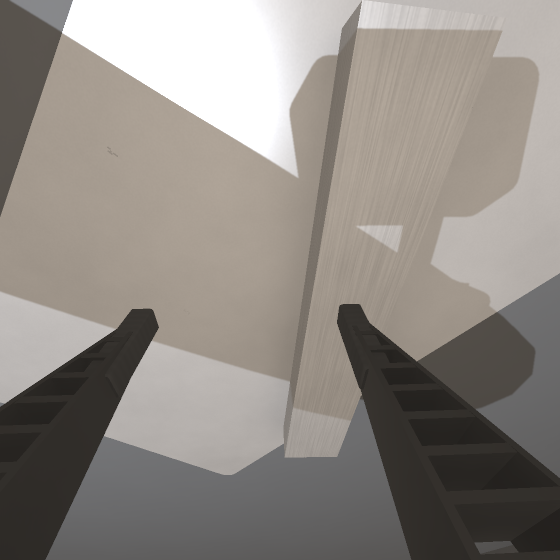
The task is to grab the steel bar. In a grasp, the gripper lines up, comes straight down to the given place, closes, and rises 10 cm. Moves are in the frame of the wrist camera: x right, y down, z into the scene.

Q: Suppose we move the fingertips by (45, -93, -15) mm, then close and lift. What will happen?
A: It swings in the fingers, since they grip too far from its center of mass.

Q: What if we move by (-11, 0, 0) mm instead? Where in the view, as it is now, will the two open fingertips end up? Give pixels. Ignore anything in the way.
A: (126, 318) and (308, 314)

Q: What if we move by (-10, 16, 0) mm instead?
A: (130, 359) and (311, 354)
